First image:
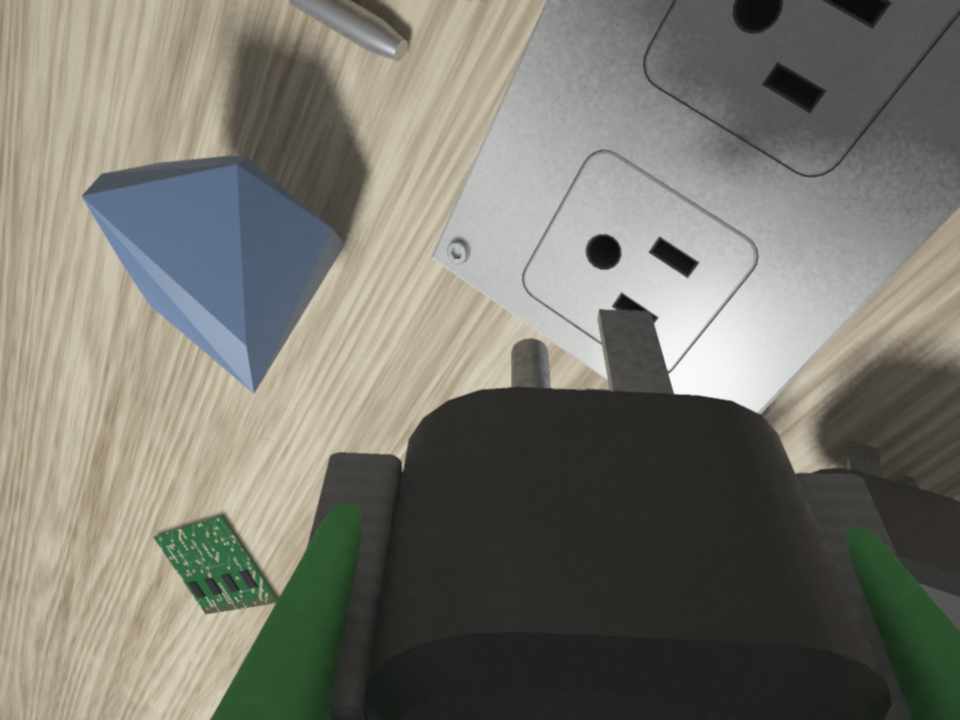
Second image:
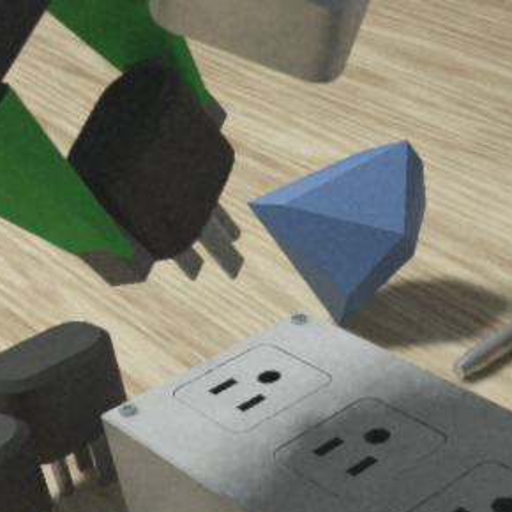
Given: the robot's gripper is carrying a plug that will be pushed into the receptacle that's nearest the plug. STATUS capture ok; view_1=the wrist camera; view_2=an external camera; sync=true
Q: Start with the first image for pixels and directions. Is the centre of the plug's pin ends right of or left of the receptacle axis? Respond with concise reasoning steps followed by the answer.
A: Tip at (575, 352), receptacle at (630, 269)
Gap along the axis ≈ 42.2 mm
Pushed straight in, it lands at (650, 261)
Its miss has a component of 19.4 px right
Scale that way ≈ 5.53 px/mm
Offset = 19.4 / 5.53 = 3.5 mm
Answer: Right
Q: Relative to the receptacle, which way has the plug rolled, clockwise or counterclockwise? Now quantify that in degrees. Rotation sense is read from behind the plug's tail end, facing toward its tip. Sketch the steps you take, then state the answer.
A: Across its tip, its midline runs from (511, 349) to (639, 355)
Matched to the receptacle, that would run from (517, 330) to (630, 373)
So it's rolled about 22° counterclockwise
Answer: Counterclockwise, 22°
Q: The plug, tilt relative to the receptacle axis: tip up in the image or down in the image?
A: Up
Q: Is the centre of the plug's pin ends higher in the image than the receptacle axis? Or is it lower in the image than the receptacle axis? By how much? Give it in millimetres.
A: Higher, 2.0 mm
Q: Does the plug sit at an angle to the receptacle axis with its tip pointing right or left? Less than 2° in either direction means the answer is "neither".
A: Left
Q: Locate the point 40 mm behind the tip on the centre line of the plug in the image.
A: (611, 655)
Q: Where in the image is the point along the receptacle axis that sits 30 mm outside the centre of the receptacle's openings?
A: (578, 328)
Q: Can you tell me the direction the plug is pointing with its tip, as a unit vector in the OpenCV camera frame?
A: [0.03, -0.62, 0.78]
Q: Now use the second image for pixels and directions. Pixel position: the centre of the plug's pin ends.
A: (226, 255)
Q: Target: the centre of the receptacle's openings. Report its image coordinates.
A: (252, 386)
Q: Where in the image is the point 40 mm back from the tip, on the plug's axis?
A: (134, 143)
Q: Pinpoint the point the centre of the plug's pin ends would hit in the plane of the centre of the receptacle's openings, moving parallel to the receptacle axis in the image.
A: (253, 394)
